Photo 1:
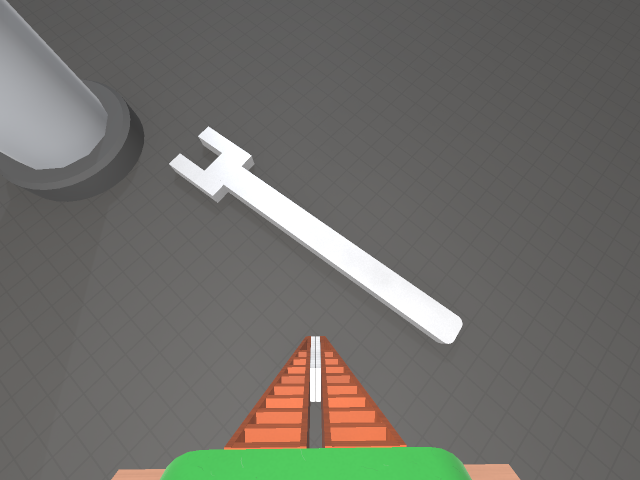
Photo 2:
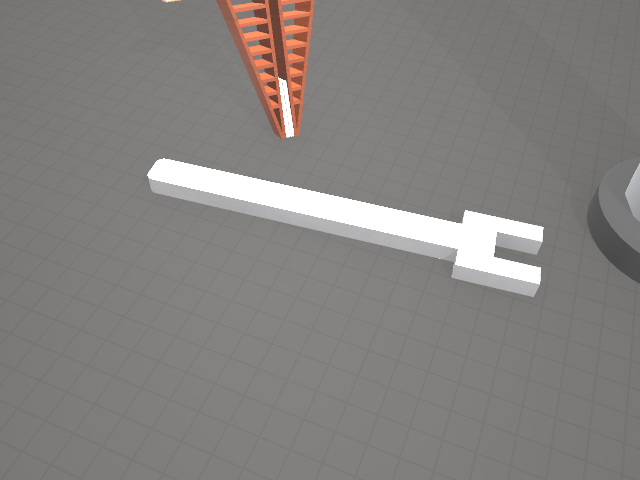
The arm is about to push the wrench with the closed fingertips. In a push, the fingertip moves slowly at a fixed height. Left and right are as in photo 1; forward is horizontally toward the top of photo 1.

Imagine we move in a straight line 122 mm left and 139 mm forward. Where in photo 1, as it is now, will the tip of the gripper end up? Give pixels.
(146, 142)

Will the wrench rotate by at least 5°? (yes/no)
no
